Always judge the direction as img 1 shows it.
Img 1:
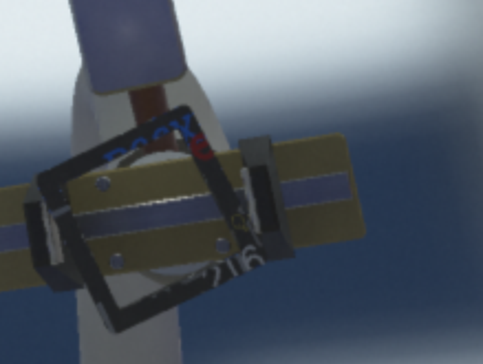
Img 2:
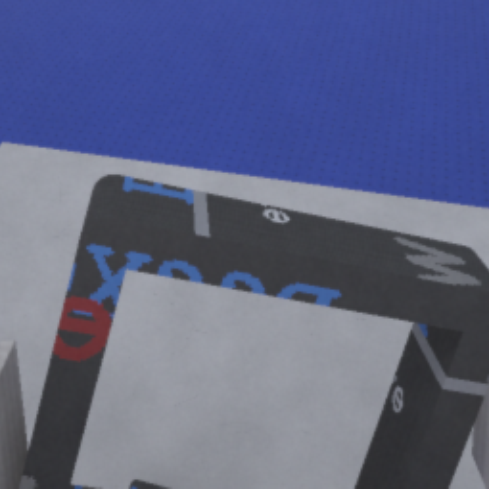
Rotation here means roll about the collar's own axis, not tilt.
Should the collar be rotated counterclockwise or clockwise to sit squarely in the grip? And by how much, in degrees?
clockwise, 17°

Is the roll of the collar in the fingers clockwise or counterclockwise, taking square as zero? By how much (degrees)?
counterclockwise, 17°
